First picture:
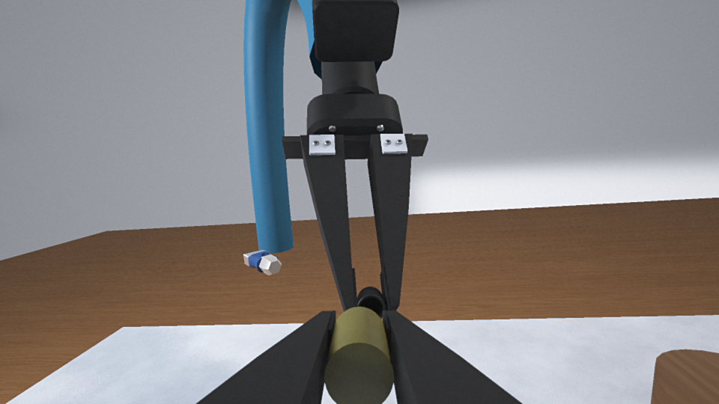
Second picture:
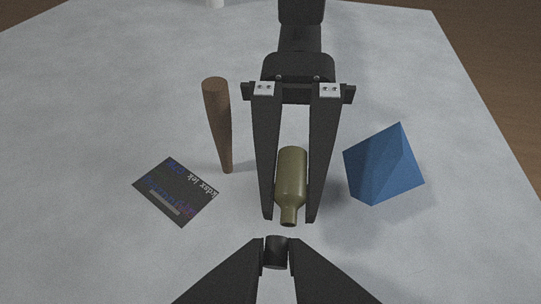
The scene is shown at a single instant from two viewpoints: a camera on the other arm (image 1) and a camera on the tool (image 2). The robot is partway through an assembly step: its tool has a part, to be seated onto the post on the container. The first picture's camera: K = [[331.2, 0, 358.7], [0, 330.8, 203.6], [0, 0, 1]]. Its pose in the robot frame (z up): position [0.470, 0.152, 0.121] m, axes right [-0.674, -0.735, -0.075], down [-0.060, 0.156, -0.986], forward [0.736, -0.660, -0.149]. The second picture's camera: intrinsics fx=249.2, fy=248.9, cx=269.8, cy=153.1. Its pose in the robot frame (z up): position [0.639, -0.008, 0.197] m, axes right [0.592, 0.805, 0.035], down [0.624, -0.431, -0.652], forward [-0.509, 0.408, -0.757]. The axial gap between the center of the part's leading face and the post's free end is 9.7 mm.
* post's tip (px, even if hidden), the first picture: (359, 318)
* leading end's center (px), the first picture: (371, 309)
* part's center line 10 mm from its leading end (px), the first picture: (370, 303)
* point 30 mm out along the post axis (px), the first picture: (359, 301)
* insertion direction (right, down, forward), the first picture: [0.00, 0.00, -1.00]
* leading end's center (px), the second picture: (277, 238)
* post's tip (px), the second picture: (288, 224)
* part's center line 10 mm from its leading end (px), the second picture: (275, 254)
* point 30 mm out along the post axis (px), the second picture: (285, 273)
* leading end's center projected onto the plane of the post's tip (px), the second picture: (278, 223)
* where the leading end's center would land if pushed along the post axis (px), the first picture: (371, 315)
